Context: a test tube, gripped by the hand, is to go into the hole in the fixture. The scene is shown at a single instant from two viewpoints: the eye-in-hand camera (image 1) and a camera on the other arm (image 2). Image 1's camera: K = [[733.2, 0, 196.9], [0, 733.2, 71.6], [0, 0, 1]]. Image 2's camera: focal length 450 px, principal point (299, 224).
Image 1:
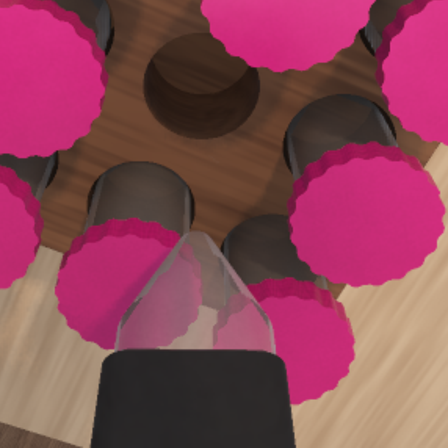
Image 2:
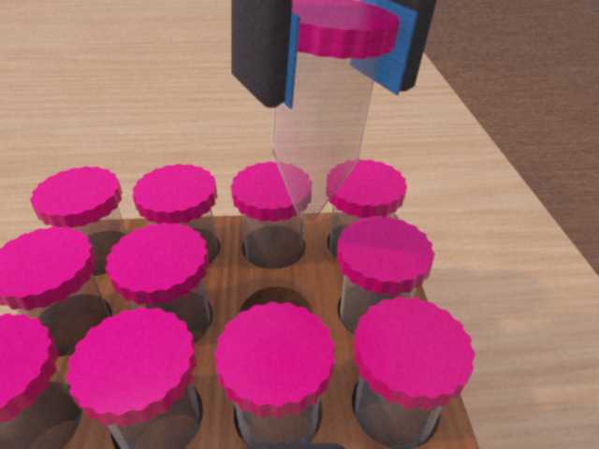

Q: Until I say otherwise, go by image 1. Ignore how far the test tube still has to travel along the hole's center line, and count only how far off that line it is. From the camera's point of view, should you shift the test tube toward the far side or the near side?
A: The near side
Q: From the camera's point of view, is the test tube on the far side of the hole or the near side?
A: The far side
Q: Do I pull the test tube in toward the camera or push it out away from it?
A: Pull it in toward the camera, 12.5 mm.
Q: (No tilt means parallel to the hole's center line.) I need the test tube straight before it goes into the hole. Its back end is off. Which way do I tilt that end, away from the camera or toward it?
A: Toward the camera.
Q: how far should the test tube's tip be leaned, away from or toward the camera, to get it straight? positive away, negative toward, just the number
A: +6°
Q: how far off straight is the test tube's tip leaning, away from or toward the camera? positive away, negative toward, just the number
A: -6°
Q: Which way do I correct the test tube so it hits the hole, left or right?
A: right
